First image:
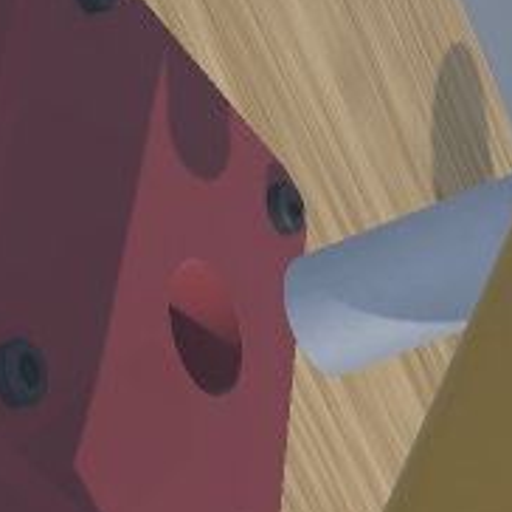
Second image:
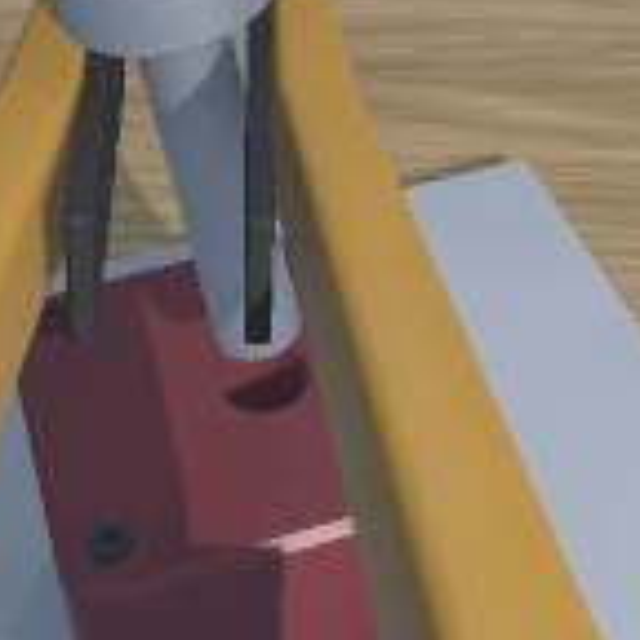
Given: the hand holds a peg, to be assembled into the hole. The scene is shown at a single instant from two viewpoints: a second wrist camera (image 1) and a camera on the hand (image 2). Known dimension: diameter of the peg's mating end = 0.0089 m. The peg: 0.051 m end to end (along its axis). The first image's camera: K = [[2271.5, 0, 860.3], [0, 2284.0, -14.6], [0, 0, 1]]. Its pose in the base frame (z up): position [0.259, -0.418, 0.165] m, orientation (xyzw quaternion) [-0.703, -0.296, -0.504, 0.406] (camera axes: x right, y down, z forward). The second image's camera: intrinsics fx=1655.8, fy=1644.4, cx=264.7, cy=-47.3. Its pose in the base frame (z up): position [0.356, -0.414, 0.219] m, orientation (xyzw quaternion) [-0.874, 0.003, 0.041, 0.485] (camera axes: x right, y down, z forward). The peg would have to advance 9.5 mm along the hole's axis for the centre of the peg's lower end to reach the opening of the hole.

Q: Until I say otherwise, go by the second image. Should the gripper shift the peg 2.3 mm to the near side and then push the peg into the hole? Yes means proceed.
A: No. That move goes the wrong way. Swing the peg's rear end 6.3 degrees right, pivoting on its tip. Move the peg 2.3 mm to the far side. Then slide it straight in.
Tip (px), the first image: (319, 316)
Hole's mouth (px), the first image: (206, 327)
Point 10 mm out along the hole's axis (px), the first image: (332, 292)
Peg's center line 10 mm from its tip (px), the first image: (442, 269)
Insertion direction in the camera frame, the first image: [-0.95, 0.27, 0.16]
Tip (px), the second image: (258, 328)
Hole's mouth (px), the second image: (263, 376)
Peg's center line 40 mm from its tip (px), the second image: (176, 14)
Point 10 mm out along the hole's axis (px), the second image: (256, 309)
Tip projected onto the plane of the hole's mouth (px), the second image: (264, 392)
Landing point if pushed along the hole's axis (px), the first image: (199, 349)

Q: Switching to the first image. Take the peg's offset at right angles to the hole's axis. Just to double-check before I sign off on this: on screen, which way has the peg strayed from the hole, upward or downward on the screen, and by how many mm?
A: Downward, 1.4 mm

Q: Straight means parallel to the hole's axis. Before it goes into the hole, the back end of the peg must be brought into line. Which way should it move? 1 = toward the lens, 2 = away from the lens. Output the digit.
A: 2
